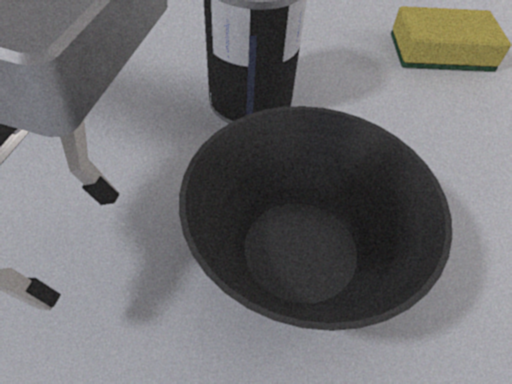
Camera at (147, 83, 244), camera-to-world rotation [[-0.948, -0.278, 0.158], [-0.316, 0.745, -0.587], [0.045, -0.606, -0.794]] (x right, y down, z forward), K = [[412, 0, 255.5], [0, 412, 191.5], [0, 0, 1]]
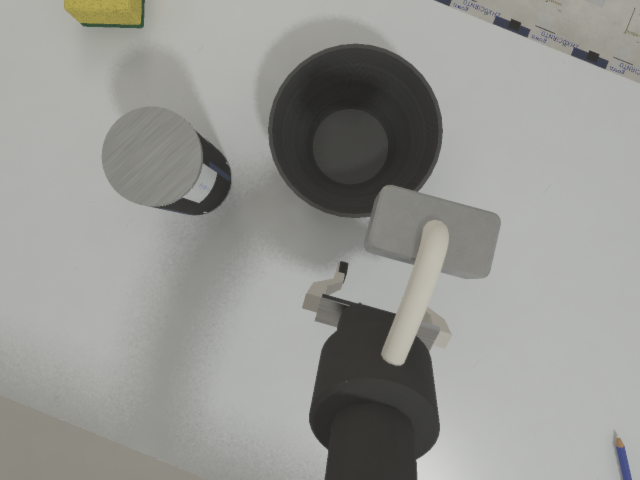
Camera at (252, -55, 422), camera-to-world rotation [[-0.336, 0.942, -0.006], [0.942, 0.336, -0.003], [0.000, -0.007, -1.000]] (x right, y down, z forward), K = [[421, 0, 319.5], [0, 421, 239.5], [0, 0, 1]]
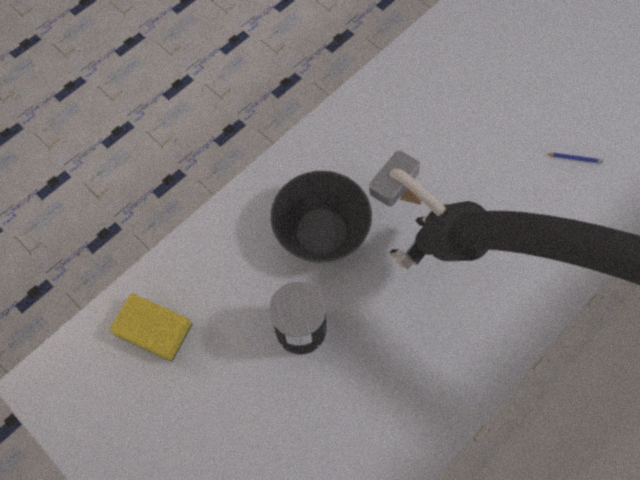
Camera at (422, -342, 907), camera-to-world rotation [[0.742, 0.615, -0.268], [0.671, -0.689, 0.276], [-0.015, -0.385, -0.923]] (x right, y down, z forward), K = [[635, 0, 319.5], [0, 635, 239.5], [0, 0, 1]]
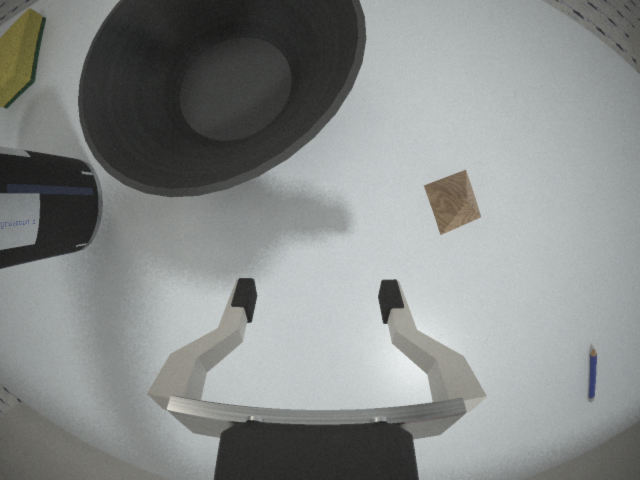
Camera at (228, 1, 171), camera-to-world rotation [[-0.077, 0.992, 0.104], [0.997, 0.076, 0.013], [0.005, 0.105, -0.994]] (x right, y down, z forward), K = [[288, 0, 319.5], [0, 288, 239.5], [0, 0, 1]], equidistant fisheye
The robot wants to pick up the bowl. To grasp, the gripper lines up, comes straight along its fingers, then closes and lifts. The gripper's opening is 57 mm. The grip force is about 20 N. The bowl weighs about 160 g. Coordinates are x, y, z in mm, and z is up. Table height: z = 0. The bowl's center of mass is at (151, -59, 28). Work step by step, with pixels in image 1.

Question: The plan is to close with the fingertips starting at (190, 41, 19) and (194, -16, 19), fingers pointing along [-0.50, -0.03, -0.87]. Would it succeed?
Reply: Open fingertips: (181, 373) and (216, 274)
Their height above the table: 19 mm
Way in: a finger hits the bowl at (178, 212).
Answer: No.
